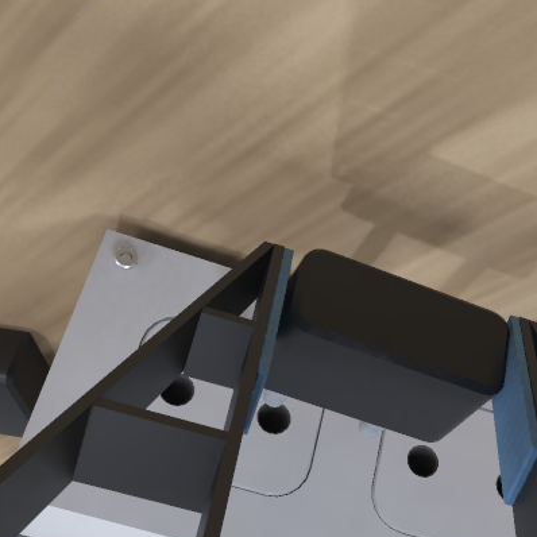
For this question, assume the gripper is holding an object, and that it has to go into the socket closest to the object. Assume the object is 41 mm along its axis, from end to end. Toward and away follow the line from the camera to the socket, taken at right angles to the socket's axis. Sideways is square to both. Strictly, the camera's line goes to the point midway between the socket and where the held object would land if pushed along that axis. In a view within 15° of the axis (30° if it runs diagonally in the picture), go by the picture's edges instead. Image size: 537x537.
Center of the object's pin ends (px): x=321, y=412
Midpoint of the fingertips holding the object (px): x=393, y=309
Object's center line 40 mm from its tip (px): x=405, y=321
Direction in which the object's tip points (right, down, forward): [-0.41, 0.51, 0.76]
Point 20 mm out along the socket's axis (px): x=248, y=360
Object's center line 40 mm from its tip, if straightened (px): x=389, y=317
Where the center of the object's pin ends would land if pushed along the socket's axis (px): x=309, y=430
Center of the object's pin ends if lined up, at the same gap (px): x=235, y=385
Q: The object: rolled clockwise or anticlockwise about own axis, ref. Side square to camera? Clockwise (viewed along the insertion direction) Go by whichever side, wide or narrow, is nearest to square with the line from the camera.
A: Anticlockwise
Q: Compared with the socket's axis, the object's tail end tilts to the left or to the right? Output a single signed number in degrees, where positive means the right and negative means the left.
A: 4
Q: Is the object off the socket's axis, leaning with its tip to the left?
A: Yes
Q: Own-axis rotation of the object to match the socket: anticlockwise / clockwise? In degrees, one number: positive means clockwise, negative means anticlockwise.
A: 0
